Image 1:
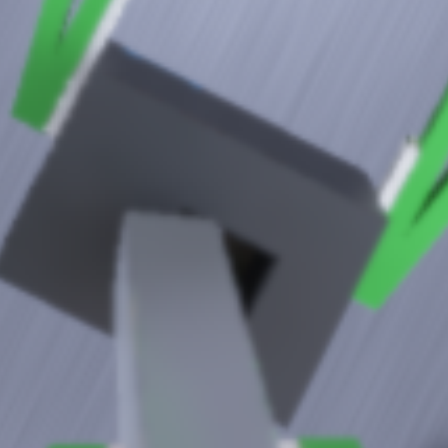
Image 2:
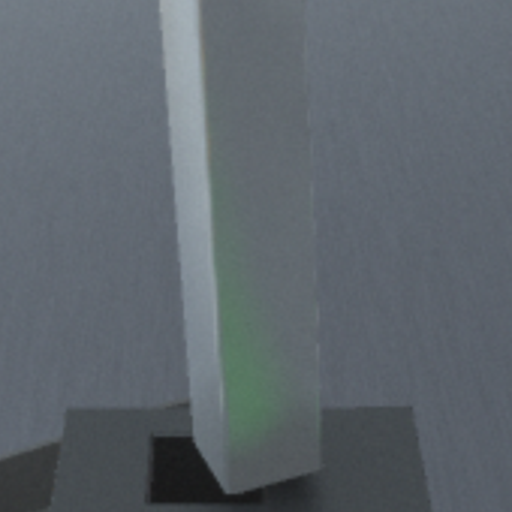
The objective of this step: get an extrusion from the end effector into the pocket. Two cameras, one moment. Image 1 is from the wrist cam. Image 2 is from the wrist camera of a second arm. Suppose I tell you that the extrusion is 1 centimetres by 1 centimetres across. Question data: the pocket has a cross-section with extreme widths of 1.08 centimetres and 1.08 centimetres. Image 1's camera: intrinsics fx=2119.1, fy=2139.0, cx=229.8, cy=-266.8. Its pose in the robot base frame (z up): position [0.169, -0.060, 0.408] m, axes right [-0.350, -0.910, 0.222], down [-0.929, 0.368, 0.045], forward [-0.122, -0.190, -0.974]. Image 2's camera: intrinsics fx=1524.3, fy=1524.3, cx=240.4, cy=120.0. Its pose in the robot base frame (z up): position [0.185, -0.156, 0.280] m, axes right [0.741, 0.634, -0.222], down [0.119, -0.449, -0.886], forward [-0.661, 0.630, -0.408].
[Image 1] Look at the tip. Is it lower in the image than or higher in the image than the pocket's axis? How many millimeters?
2.2 mm higher
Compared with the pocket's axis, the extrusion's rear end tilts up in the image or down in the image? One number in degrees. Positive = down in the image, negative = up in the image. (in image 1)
1.4
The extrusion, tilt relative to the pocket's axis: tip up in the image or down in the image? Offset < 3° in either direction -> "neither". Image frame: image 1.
neither
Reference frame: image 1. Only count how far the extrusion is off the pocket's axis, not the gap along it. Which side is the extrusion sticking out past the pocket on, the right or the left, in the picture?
left
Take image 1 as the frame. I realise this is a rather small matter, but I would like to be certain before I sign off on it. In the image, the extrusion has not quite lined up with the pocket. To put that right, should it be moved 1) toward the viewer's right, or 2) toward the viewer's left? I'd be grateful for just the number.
1
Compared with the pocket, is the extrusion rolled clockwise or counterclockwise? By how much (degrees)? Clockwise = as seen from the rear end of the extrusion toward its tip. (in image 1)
20.7° counterclockwise
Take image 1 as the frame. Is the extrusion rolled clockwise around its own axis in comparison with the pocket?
no
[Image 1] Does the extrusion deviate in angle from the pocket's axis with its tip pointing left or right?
left
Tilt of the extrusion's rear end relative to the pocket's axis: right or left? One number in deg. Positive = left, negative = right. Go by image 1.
-2.7
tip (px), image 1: [165, 263]
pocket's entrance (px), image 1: [206, 281]
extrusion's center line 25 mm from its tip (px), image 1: [175, 323]
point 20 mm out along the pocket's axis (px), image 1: [208, 324]
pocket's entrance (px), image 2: [207, 465]
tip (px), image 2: [257, 452]
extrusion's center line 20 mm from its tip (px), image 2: [247, 273]
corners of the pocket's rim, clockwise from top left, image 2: [154, 433], [261, 432], [264, 500], [149, 501]
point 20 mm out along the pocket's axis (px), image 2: [205, 287]
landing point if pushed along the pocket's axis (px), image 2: [257, 465]
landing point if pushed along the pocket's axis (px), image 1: [165, 260]
